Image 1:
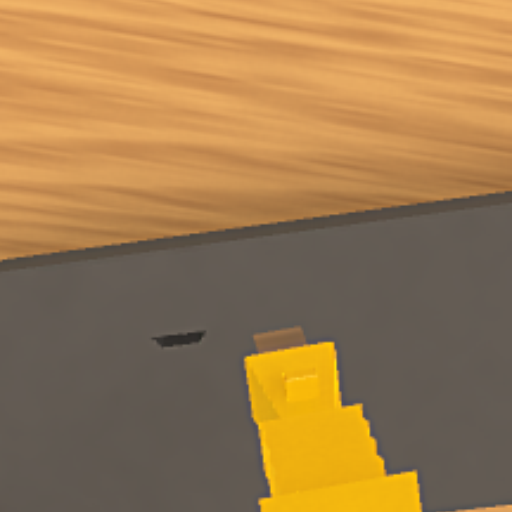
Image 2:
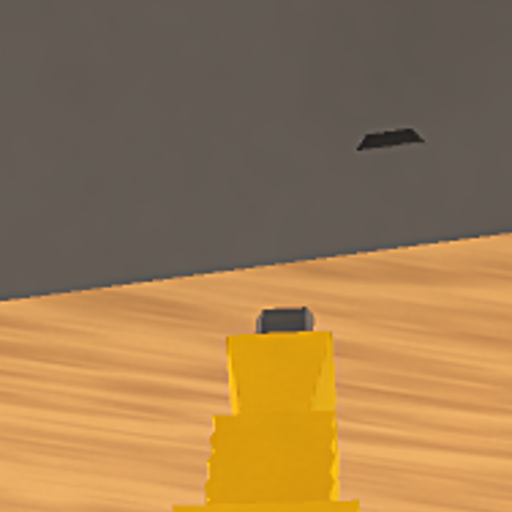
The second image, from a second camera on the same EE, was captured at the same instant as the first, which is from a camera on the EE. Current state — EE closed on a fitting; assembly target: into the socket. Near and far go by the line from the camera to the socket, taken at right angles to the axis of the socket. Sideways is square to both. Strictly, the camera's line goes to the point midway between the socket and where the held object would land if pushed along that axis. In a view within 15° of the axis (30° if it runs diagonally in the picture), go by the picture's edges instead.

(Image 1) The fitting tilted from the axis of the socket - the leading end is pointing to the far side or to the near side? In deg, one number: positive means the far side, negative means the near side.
2
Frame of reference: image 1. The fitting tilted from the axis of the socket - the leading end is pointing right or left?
Left
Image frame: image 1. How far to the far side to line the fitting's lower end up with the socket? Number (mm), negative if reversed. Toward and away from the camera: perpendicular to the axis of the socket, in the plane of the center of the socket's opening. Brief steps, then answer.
Image 1: leading end at (277, 333), socket at (180, 340)
Image 2: leading end at (285, 312), socket at (389, 139)
Let g be the gap along the axis, d the offset away from image 1's camera, and s the offset to the right in image 1
s ≈ 9.7 mm
In image 1 it looks -1.2 mm out along the axis: 0.49 g + 0.87 d - 0.05 s = -1.2
In image 2 it looks 9.7 mm out along the axis: 0.42 g - 0.82 d - 0.39 s = 9.7
Solving: g = 14.5 mm, d = -9.0 mm
=> 9.0
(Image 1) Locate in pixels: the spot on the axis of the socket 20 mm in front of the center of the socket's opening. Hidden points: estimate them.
(174, 442)
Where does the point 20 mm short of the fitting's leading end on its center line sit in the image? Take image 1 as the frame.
(313, 440)
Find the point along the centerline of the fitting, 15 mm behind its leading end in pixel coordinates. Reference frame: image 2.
(278, 408)
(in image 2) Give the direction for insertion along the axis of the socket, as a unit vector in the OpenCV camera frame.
[0.01, -0.53, 0.85]
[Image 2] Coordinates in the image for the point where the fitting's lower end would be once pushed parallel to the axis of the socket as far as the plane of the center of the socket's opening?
(267, 234)
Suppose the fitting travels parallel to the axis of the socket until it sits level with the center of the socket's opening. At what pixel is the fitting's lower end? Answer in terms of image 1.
(274, 265)
